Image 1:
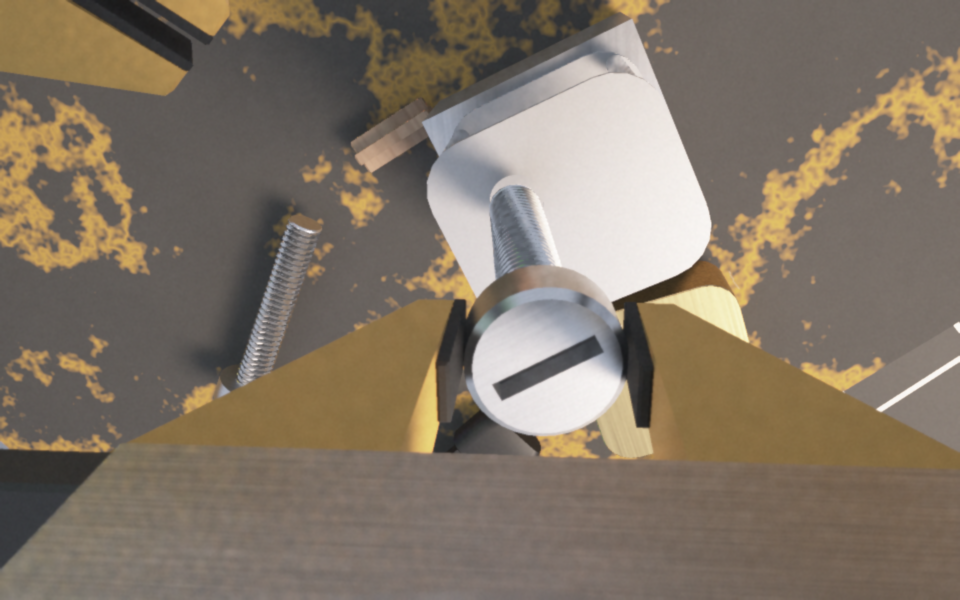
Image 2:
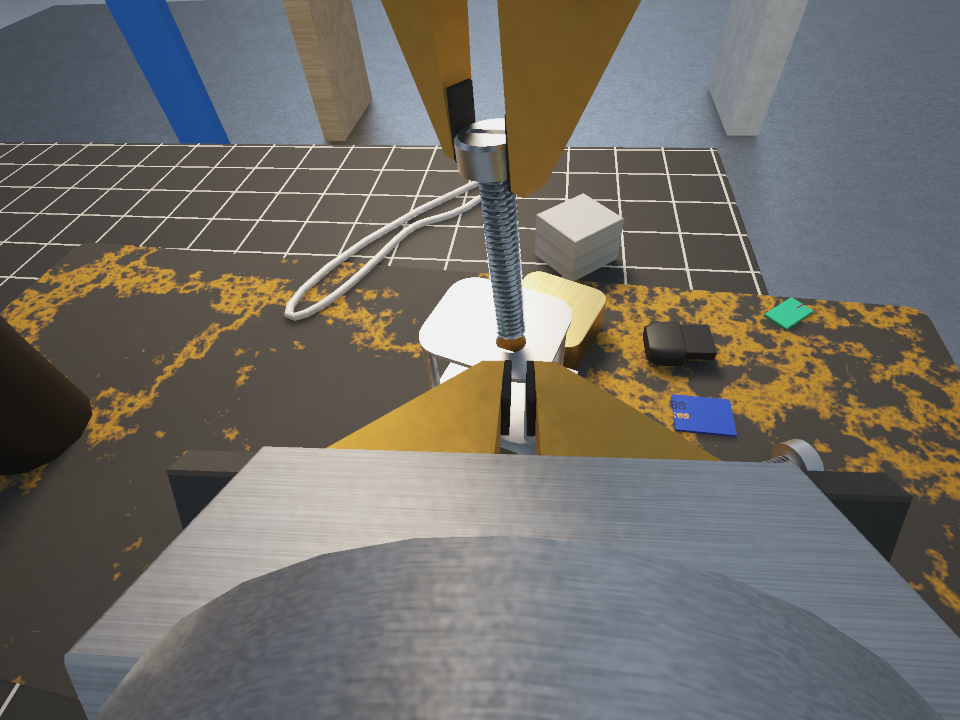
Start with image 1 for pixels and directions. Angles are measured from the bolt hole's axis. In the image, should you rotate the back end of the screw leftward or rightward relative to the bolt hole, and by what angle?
Leftward, 6°
